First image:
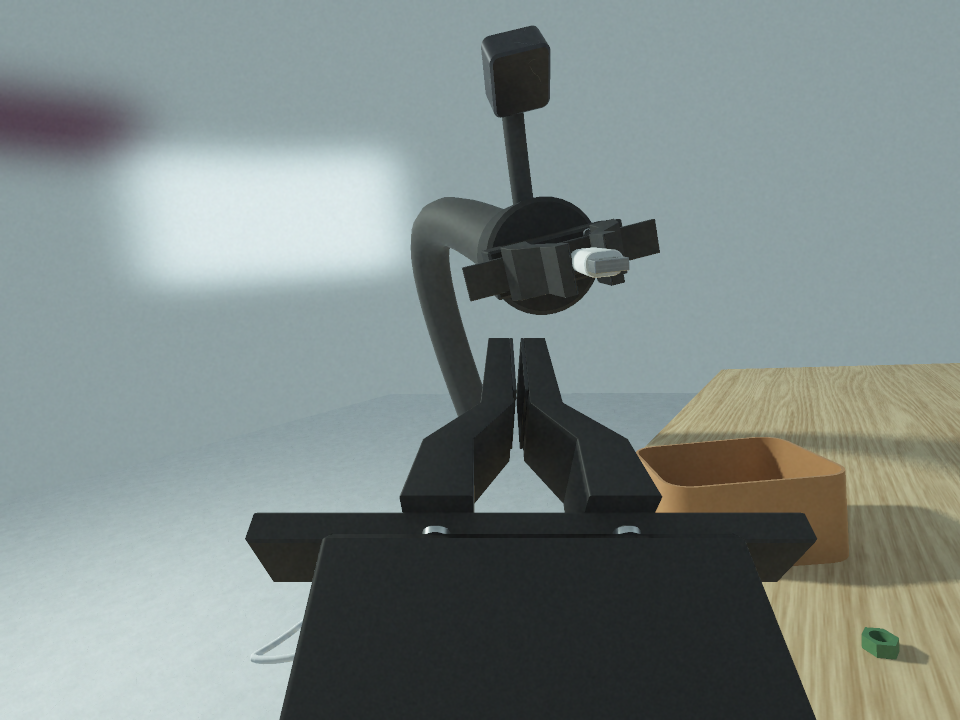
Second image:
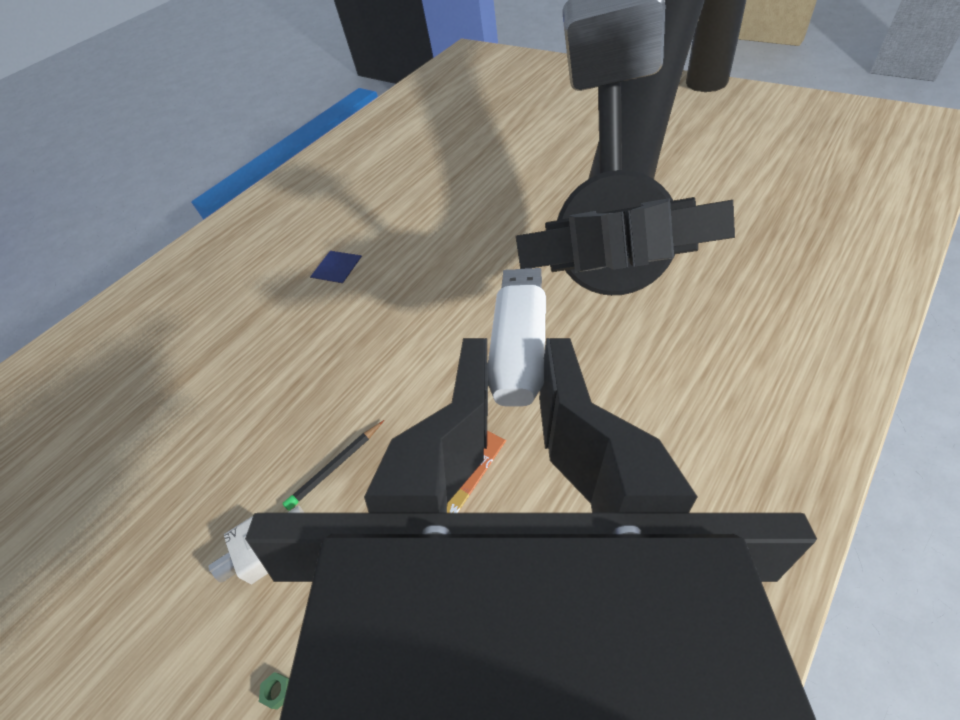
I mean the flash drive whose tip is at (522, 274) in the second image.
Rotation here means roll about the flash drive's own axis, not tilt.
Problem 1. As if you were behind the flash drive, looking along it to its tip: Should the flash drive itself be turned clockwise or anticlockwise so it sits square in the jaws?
clockwise
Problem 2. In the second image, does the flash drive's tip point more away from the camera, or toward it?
away
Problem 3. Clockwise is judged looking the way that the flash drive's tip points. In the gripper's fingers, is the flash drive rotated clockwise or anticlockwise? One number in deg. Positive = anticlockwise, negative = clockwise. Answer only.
8
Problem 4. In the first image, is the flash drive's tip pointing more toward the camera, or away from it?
toward
